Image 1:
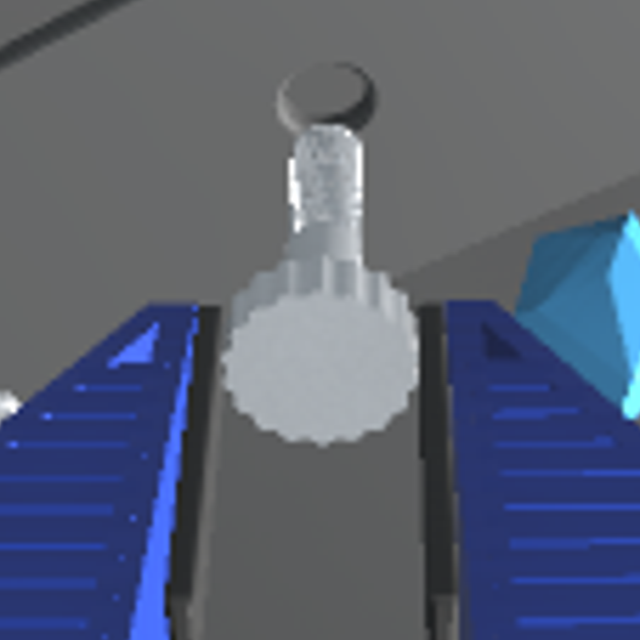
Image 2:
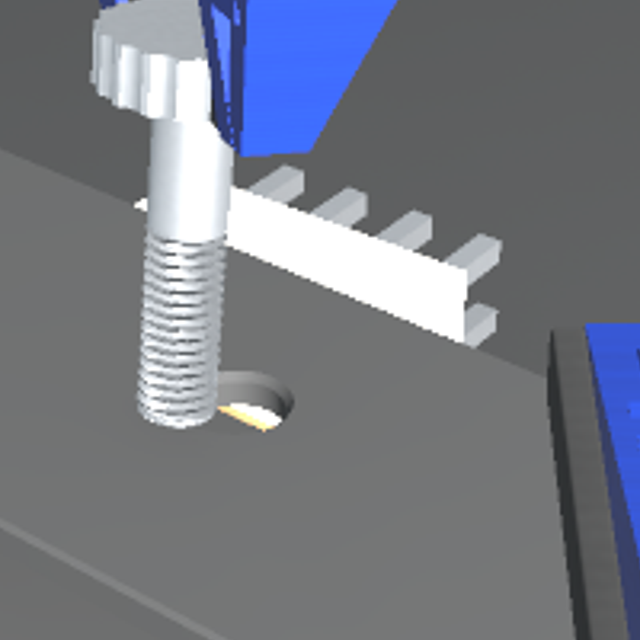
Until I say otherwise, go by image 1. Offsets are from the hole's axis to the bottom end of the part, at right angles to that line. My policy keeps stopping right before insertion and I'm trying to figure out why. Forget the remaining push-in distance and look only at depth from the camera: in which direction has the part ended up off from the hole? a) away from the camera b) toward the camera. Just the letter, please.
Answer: a

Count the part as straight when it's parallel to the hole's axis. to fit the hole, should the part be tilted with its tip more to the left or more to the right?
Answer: left

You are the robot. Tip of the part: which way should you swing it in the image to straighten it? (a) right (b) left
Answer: b

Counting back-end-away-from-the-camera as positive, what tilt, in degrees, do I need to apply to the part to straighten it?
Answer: 8 degrees

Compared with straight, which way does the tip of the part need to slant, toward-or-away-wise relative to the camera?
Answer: Toward the camera

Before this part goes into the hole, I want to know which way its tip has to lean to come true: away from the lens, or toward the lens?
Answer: Toward the lens
